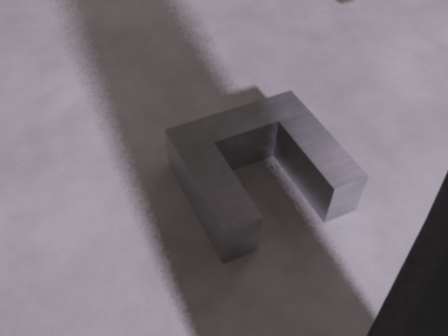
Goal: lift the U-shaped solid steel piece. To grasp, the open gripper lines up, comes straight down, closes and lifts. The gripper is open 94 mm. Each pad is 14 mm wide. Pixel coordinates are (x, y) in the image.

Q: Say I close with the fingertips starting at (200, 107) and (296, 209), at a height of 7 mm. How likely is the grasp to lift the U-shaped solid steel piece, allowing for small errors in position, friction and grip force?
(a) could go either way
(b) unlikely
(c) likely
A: c
